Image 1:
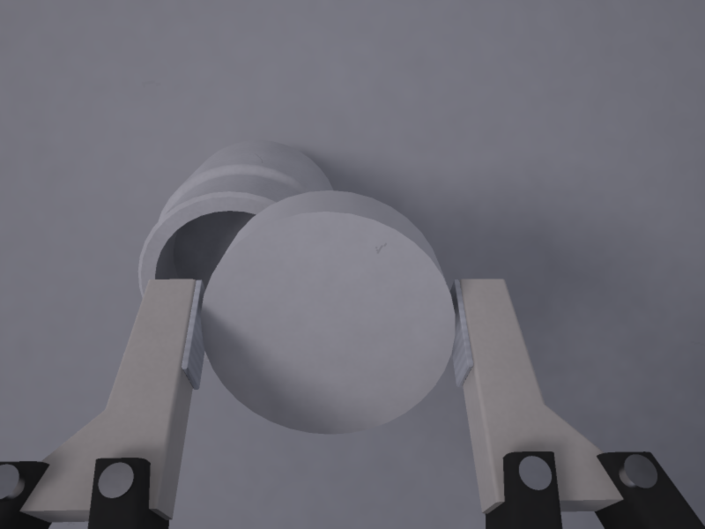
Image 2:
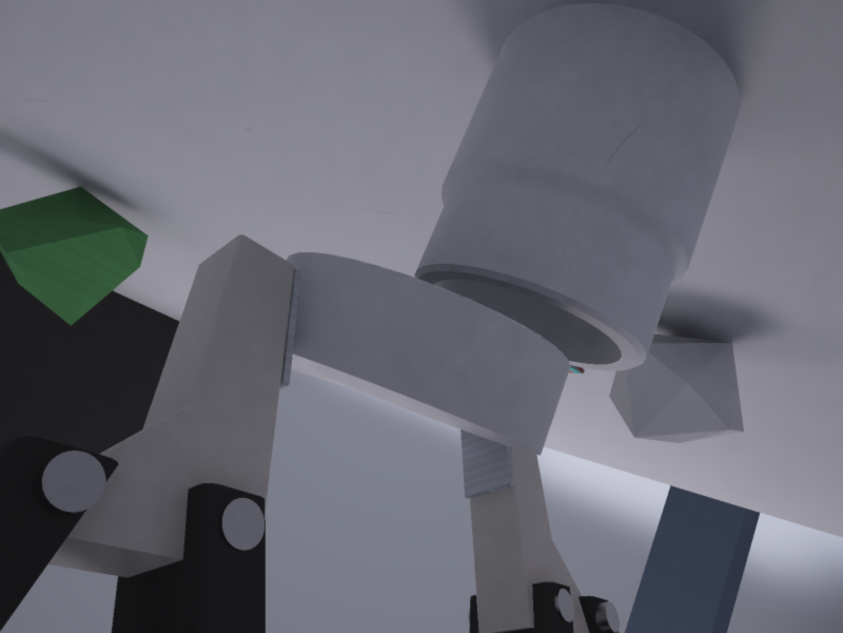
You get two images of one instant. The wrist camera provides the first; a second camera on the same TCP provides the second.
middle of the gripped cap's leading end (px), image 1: [331, 299]
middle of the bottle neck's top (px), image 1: [236, 287]
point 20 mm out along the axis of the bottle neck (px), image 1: [218, 336]
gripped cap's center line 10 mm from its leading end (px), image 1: [329, 324]
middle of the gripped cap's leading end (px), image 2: [426, 317]
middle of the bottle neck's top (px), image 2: [523, 324]
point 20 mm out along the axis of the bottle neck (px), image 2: [481, 433]
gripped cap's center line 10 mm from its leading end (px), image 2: [402, 379]
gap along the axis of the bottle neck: 8.1 mm
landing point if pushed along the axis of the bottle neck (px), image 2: [446, 270]
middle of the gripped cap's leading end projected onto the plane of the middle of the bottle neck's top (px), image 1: [331, 282]

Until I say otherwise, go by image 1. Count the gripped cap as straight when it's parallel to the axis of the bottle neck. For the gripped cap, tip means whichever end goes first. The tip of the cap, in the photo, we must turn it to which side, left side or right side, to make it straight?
left

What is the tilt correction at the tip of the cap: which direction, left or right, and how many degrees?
Left, 2°

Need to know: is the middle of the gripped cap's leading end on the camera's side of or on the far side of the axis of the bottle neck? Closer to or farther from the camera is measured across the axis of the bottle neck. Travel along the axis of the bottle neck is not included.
camera's side
